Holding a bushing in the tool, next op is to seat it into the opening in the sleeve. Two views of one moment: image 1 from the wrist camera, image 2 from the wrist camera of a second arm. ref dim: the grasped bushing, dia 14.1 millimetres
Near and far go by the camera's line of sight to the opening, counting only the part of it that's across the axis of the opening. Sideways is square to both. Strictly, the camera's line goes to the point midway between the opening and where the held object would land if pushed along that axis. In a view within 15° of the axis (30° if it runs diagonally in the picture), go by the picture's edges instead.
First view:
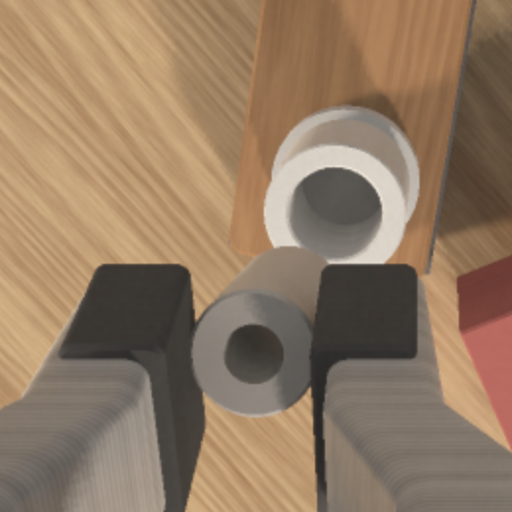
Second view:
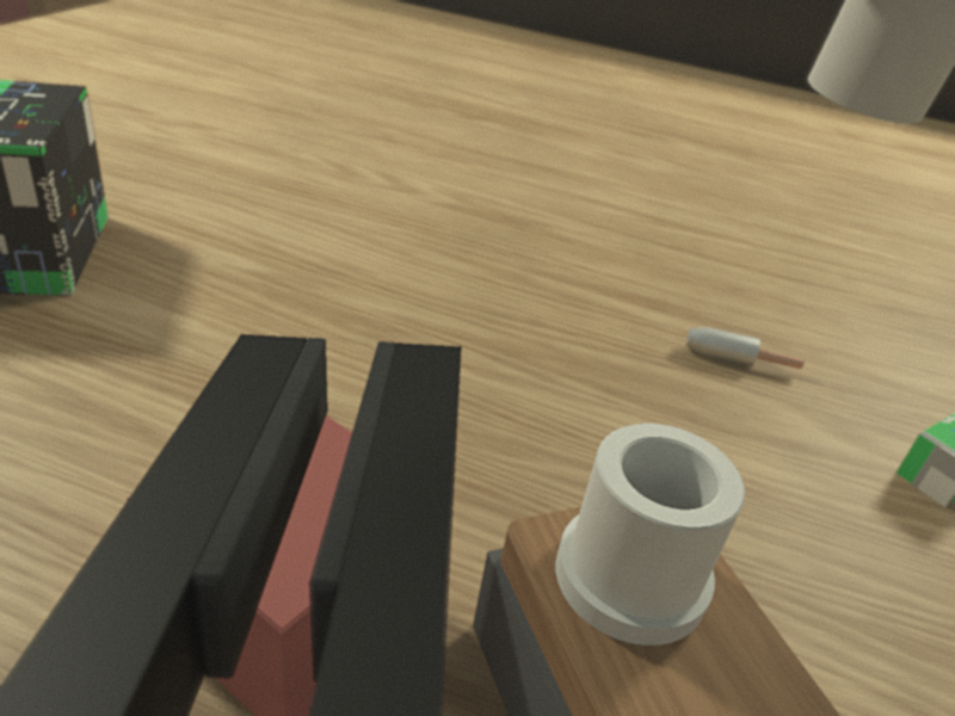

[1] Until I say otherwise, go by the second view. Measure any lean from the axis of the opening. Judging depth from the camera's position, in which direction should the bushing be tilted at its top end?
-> Away from the camera's position
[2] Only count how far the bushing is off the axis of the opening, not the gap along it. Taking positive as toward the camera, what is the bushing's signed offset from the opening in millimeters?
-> +4 mm
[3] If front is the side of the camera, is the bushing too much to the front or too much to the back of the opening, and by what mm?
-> Too much to the front, 4 mm.
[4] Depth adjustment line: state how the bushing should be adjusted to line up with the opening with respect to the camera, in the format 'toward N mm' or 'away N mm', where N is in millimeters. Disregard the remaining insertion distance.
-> away 4 mm
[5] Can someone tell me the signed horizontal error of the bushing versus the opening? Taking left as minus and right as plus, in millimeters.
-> +6 mm
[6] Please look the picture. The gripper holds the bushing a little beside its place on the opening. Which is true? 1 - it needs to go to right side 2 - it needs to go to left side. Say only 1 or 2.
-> 2
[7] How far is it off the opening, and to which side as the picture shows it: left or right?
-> 6 mm to the right
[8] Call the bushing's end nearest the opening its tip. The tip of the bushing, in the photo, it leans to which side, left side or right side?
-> left
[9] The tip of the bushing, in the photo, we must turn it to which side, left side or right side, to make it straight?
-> right
